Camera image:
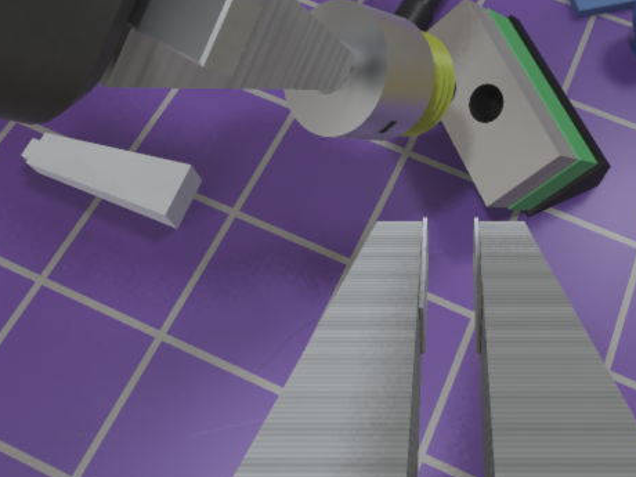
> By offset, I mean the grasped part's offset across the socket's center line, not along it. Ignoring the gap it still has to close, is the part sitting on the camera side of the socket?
Yes
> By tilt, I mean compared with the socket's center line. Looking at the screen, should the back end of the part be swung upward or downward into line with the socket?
upward
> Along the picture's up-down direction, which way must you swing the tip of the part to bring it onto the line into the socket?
Downward
